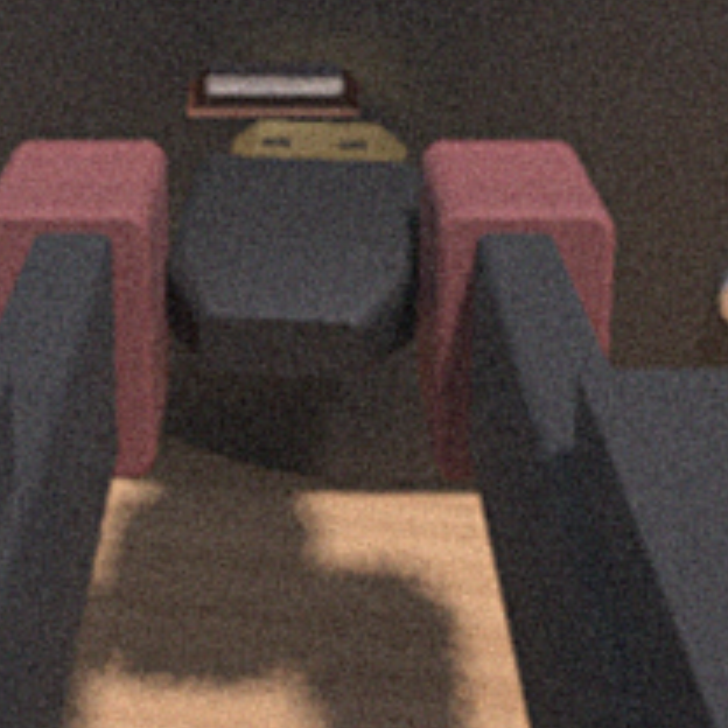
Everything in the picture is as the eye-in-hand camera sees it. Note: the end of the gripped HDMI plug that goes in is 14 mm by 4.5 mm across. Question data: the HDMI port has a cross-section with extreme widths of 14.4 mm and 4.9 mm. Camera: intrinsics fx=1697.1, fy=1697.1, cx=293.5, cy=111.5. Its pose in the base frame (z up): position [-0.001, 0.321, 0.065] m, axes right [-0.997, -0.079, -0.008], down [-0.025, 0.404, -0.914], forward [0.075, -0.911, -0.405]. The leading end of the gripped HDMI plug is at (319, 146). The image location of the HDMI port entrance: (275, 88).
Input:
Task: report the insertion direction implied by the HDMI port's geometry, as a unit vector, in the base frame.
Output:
[0.05, -1.00, 0.00]
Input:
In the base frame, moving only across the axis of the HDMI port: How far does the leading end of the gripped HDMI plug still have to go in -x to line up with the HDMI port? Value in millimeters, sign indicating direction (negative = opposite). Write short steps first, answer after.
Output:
Move right ≈ -3.9 mm, along [-1.00, -0.05, -0.06]
Move away from the camera ≈ -3.6 mm, along [0.06, 0.00, -1.00]
x: -3.9 × -1.0 + -3.6 × 0.06 = 3.7 mm
=> -3.7
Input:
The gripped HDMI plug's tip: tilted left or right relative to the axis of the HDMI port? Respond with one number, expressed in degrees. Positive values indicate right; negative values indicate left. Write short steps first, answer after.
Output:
Tip at (319, 146)
30 mm back along its center line: (283, 337)
If it were straight, that would be at (313, 336)
The difference has a component of 30.0 px left
At about 14.98 px/mm, that's 30.0 / 14.98 = 2.0 mm
Its back end leans asin(2.0 / 30) = 4° that way, so its tip points right
=> 4
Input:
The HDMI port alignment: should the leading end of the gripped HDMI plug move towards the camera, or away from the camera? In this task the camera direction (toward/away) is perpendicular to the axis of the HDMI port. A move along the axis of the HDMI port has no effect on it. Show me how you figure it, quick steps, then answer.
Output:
Tip at (319, 146), HDMI port at (275, 88)
Gap along the axis ≈ 3.0 mm
Pushed straight in, it lands at (319, 131)
Its miss has a component of 39.6 px away from the camera
Scale that way ≈ 10.88 px/mm
Offset = 39.6 / 10.88 = 3.6 mm
=> Towards
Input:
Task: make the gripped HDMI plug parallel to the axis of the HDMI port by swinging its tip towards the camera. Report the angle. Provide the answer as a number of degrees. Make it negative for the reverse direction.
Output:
0
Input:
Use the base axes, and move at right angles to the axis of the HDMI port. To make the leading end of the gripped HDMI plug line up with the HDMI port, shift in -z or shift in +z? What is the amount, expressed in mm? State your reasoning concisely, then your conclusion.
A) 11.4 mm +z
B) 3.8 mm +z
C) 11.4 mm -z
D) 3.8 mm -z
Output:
Move right ≈ -3.9 mm, along [-1.00, -0.05, -0.06]
Move away from the camera ≈ -3.6 mm, along [0.06, 0.00, -1.00]
z: -3.9 × -0.06 + -3.6 × -1.0 = 3.8 mm
=> B
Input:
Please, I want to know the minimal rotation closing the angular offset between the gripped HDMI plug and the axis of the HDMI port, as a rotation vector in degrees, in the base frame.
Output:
[0, 0, 4]
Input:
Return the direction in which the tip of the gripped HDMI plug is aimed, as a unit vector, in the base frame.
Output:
[-0.01, -1.00, 0.00]
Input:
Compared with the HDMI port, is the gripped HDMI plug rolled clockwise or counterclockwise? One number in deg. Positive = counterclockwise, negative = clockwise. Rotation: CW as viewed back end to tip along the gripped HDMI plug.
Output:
0
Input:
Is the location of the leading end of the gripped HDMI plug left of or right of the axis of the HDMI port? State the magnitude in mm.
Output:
Right, 3.9 mm
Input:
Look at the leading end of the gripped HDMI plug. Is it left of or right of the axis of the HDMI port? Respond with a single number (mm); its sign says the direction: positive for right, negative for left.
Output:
3.9
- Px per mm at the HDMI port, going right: 12.0
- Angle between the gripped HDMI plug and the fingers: 10°
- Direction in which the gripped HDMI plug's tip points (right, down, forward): [0.09, -0.41, 0.91]
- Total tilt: 4°
